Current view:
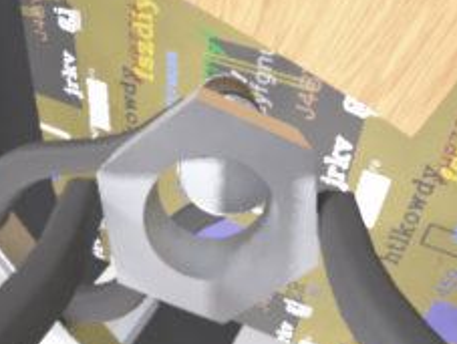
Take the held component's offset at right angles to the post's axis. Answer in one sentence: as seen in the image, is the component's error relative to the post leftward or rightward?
Its error is leftward.

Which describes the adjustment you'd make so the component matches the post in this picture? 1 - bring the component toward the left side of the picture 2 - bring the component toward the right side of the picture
2

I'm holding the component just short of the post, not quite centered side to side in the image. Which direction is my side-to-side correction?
Rightward.

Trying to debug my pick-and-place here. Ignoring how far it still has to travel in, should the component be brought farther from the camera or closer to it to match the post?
Closer

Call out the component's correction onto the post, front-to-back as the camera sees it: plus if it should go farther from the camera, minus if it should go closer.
-3.3 mm
